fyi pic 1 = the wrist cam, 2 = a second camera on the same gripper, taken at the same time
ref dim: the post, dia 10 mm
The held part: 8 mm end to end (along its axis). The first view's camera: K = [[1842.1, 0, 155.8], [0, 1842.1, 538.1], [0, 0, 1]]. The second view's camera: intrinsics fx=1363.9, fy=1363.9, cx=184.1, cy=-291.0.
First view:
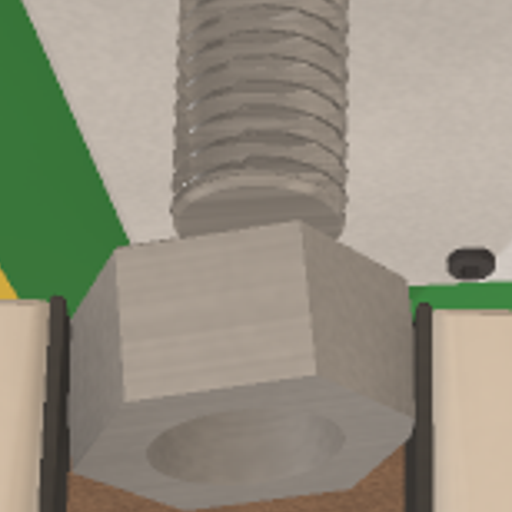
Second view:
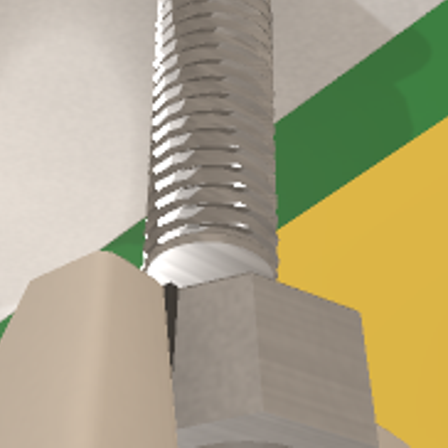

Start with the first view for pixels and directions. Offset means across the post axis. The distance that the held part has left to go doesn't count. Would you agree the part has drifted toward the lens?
Yes
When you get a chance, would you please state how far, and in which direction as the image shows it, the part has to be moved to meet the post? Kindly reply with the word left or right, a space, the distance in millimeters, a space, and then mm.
right 1 mm
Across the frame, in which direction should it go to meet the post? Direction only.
right
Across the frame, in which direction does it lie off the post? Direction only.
left
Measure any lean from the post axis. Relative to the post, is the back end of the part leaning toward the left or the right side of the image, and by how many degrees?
Toward the right side, 6 degrees
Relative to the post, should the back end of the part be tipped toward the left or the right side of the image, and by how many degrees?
Toward the left side, 6 degrees
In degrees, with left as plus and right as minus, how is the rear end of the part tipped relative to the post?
-6°
